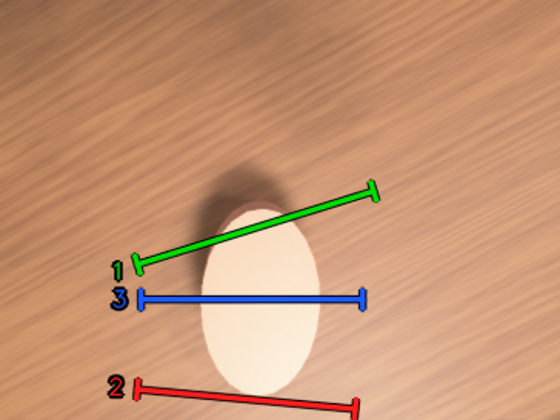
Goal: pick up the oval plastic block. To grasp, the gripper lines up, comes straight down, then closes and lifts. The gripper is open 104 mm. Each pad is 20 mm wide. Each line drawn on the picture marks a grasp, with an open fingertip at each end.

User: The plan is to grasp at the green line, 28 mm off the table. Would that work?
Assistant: No
